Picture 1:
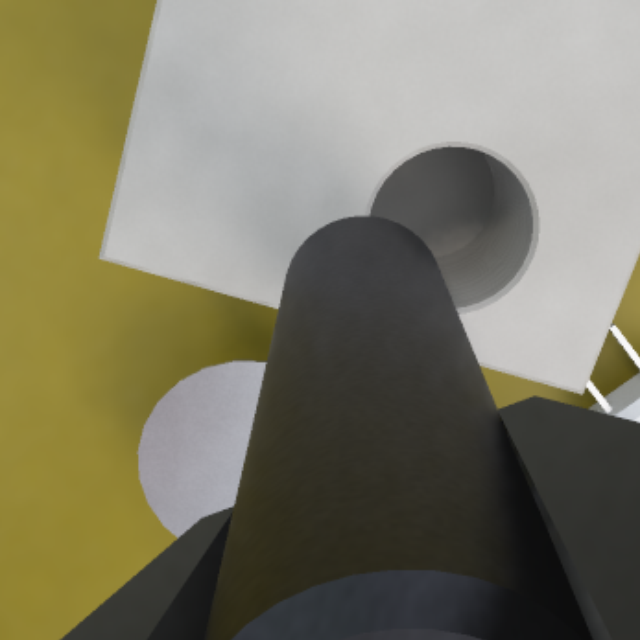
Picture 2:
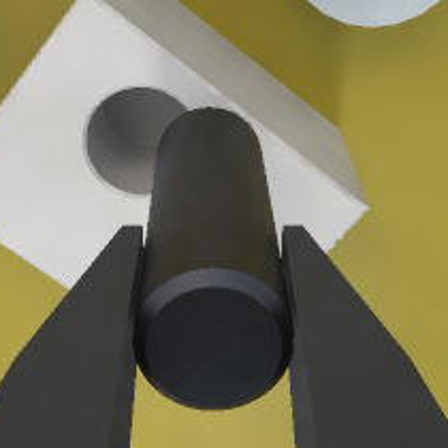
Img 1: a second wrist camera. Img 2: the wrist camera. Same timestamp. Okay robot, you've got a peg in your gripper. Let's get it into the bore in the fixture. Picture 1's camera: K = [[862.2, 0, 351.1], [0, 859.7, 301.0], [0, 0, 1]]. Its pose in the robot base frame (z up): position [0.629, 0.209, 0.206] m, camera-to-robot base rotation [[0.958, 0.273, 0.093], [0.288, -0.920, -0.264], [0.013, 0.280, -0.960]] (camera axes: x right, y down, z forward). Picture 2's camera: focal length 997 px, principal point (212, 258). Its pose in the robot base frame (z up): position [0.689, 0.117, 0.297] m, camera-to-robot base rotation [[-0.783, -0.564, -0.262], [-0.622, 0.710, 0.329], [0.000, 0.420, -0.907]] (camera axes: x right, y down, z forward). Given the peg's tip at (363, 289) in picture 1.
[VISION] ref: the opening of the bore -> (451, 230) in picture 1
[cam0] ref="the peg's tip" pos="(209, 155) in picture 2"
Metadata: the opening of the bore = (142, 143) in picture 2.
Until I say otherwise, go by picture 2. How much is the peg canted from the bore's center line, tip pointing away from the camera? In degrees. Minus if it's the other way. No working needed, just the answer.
1
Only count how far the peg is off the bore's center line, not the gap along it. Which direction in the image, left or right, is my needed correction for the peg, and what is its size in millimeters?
Left, 16.1 mm
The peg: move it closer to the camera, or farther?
Farther
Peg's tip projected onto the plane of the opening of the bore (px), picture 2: (209, 140)
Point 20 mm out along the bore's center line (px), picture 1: (468, 258)
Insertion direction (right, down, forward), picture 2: [0.00, -0.42, 0.91]
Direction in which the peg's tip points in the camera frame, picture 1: [-0.01, -0.30, 0.95]
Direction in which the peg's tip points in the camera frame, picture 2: [-0.01, -0.40, 0.92]
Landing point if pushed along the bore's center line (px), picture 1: (361, 271)
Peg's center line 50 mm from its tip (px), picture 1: (375, 434)
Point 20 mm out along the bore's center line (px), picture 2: (136, 171)
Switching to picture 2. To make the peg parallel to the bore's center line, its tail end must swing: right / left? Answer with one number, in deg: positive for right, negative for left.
0
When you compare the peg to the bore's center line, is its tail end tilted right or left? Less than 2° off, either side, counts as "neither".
neither
